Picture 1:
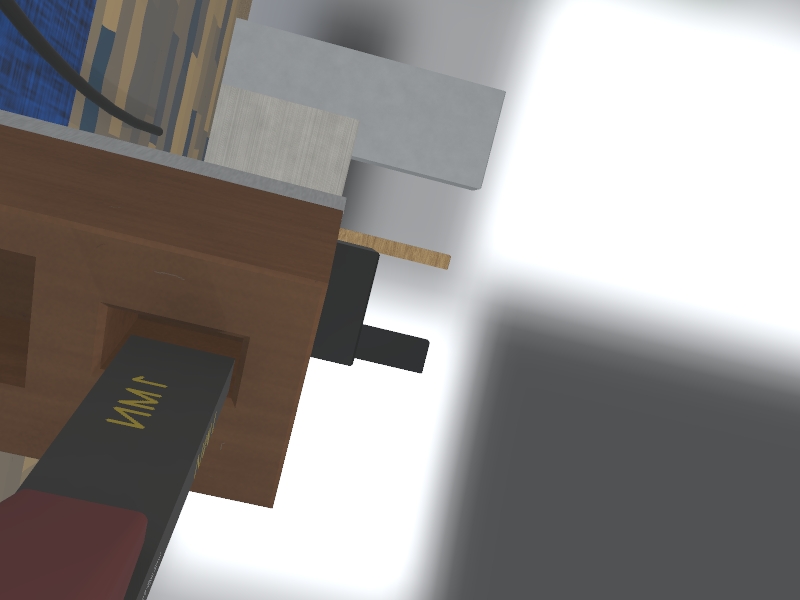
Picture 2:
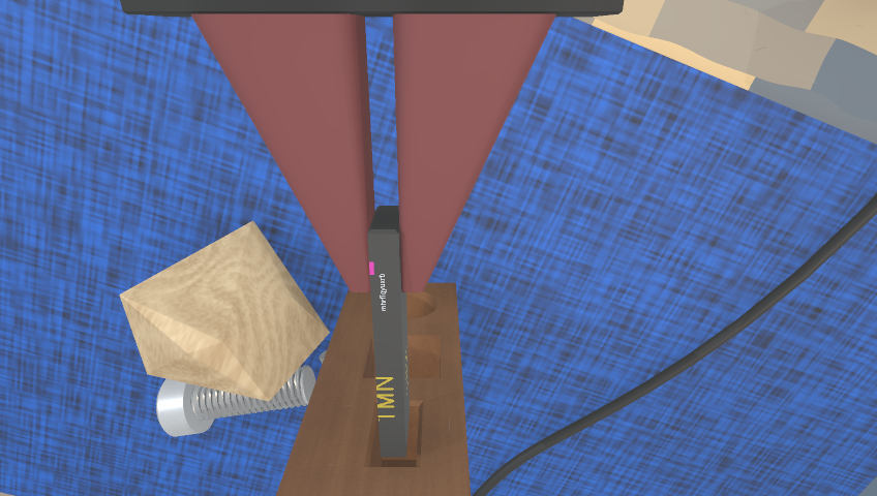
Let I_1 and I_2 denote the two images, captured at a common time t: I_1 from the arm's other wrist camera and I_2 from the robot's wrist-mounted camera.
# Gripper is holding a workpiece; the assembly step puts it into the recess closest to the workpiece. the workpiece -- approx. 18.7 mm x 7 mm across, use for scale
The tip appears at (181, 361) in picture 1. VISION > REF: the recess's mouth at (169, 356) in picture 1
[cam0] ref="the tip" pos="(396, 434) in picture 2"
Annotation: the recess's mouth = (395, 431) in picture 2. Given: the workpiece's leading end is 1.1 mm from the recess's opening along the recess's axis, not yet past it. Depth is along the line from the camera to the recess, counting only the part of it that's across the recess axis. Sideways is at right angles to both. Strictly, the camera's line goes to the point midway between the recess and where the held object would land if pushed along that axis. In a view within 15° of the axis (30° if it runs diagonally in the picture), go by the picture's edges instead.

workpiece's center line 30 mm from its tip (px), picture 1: (129, 457)
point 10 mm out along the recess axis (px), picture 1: (153, 383)
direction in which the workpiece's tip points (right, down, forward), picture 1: [0.00, -0.39, 0.92]
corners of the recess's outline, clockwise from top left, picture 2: (378, 403), (419, 403), (415, 463), (368, 463)
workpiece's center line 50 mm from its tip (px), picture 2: (389, 281)
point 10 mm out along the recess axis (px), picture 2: (394, 404)
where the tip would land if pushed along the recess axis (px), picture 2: (396, 437)
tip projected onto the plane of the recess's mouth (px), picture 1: (183, 358)
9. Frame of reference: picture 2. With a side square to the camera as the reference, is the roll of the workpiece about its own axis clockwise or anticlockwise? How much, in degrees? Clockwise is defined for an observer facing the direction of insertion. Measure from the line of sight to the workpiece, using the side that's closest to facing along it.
clockwise, 6 deg
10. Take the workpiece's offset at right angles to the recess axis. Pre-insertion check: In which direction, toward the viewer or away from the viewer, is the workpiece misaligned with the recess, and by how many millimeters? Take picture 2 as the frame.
Toward the viewer, 2.6 mm
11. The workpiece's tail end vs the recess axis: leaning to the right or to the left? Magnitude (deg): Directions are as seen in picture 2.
0 deg
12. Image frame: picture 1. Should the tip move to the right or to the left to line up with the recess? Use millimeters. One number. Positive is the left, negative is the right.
2.4
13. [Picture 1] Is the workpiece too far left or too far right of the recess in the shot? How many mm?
Right, 2.4 mm
